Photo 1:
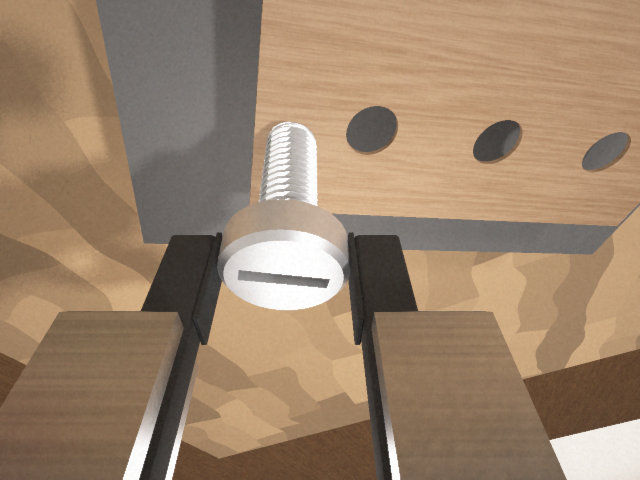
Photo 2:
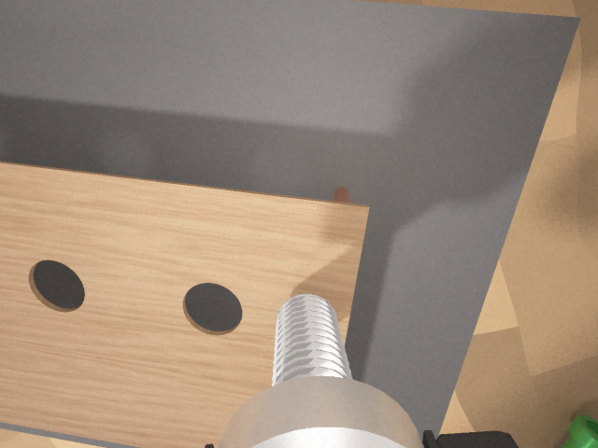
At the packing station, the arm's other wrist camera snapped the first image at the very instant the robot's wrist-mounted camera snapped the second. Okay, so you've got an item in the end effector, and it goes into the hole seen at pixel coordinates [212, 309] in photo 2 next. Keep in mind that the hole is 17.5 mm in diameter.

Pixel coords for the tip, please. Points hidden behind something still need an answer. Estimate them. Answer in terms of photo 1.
(291, 142)
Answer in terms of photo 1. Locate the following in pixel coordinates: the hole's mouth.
(372, 131)
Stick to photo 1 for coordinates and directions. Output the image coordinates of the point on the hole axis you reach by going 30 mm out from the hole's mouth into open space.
(398, 185)
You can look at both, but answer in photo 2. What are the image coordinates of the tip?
(306, 319)
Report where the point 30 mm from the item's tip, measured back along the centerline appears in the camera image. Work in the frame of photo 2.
(314, 403)
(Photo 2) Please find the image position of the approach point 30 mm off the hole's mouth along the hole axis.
(165, 392)
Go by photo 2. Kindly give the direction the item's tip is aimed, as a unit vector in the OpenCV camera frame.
[0.00, -0.27, 0.96]
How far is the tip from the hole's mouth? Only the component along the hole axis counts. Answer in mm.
4 mm
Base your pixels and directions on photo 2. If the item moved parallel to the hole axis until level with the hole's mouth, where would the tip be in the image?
(307, 310)
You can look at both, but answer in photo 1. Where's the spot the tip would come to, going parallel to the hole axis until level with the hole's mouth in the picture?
(290, 136)
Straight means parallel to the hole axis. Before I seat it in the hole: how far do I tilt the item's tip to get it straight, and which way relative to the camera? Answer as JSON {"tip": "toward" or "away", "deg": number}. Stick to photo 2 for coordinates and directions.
{"tip": "toward", "deg": 7.5}
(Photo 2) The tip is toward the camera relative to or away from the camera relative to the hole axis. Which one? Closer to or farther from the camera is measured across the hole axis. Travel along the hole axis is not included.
Toward
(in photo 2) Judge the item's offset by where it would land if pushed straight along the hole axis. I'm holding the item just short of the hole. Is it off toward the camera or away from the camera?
It's off toward the camera.
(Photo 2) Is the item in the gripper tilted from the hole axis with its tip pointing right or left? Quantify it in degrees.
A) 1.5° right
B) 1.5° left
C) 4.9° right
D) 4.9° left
D
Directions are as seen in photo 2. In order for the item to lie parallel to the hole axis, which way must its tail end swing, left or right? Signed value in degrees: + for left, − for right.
+4.9
